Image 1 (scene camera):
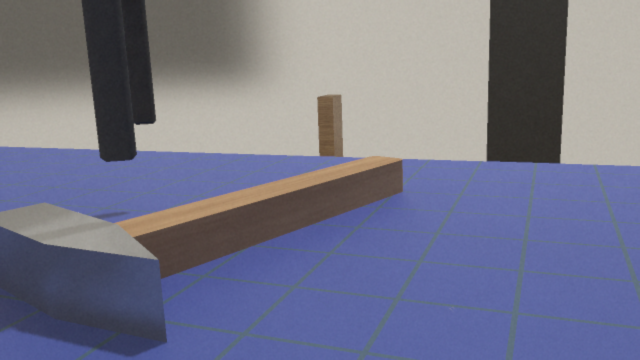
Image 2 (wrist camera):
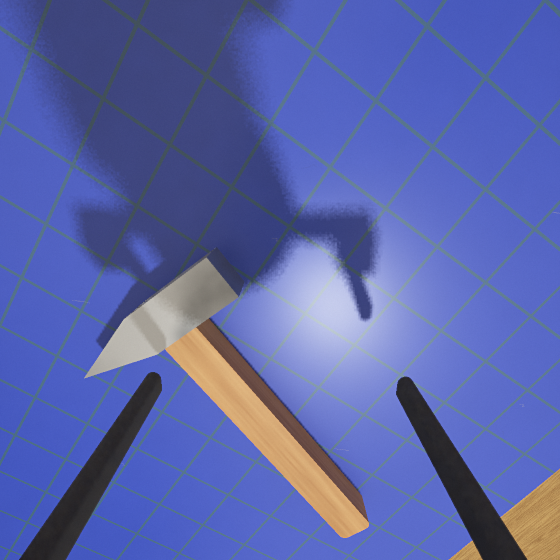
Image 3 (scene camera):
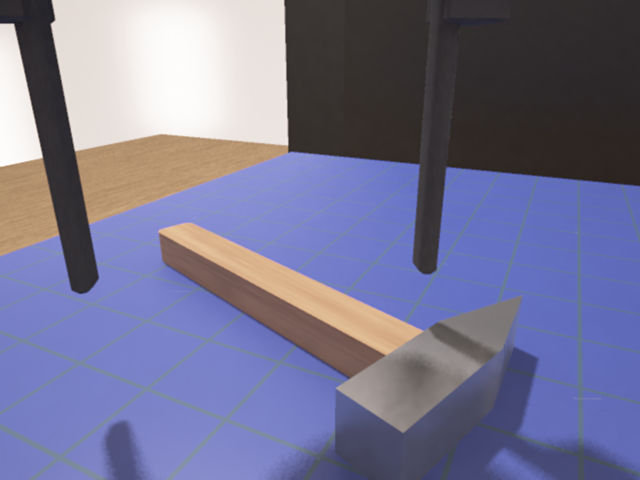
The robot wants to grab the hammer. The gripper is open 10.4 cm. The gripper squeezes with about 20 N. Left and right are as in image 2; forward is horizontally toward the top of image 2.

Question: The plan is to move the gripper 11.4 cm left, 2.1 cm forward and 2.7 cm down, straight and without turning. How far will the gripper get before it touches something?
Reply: About 9.6 cm
